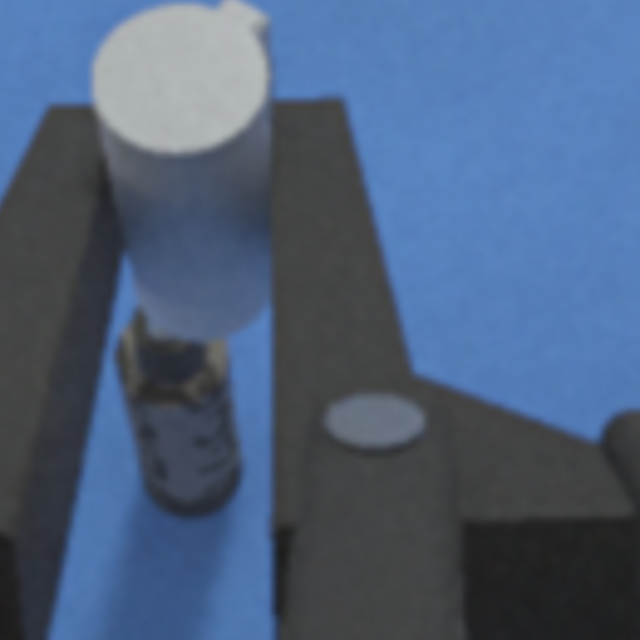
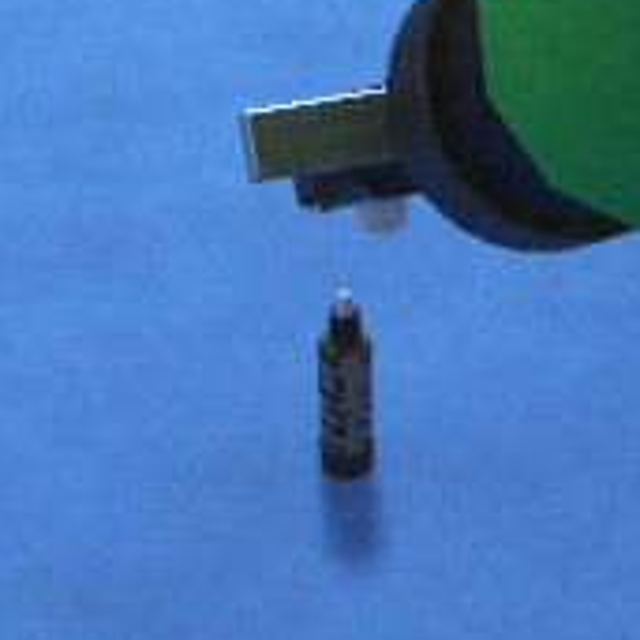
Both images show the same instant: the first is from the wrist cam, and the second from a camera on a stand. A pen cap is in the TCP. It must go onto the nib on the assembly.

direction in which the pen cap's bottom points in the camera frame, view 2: [-0.02, 0.86, 0.50]
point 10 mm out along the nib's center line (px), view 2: [344, 256]
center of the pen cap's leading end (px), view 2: [381, 220]
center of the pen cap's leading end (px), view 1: [205, 277]
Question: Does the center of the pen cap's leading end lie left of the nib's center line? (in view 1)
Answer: no
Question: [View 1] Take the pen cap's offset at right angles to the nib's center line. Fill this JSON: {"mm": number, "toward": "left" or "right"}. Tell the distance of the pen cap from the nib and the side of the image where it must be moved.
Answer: {"mm": 4.1, "toward": "left"}
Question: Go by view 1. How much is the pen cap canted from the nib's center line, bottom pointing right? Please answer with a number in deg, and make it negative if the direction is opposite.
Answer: 0
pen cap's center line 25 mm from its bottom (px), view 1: [184, 114]
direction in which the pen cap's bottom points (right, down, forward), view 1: [0.02, 0.53, 0.85]
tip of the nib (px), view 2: [344, 293]
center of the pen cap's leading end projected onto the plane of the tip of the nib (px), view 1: [219, 394]
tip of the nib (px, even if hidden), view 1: [161, 300]
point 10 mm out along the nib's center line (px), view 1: [153, 252]
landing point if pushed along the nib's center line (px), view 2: [382, 313]
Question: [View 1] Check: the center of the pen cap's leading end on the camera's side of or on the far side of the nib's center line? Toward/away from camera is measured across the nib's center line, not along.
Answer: camera's side
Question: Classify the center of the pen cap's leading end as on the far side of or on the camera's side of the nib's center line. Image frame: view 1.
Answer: camera's side
